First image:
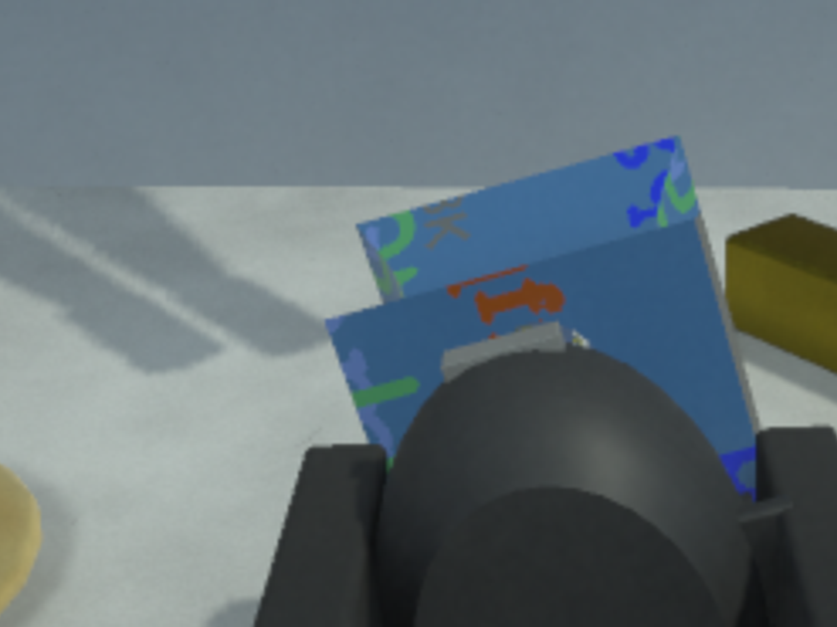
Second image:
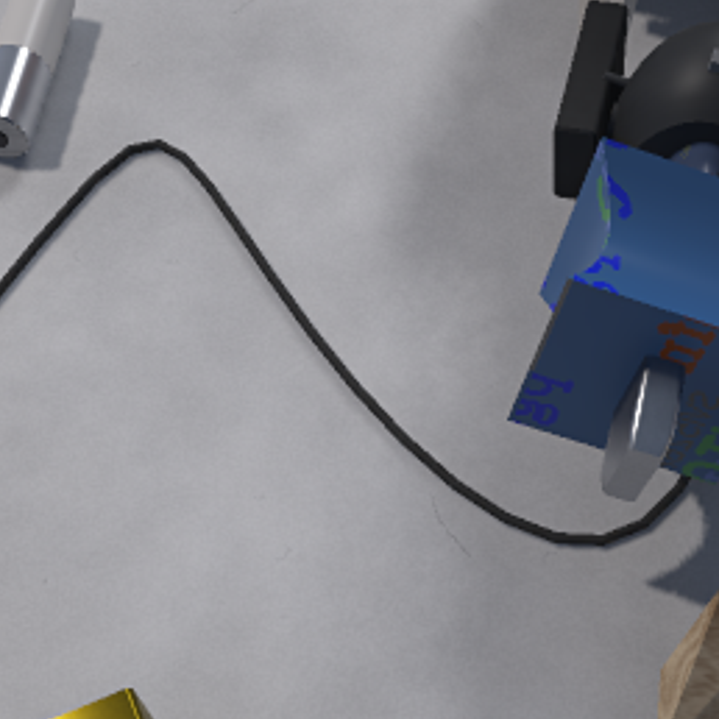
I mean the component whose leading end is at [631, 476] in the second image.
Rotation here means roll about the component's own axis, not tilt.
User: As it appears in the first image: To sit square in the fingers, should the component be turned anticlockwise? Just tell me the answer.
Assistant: no
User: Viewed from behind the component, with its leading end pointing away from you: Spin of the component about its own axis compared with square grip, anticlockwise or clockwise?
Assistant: anticlockwise
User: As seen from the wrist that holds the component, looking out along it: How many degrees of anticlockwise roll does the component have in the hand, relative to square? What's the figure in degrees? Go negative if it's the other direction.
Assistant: 14
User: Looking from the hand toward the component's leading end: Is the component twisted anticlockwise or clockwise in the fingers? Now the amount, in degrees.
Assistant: anticlockwise, 14°
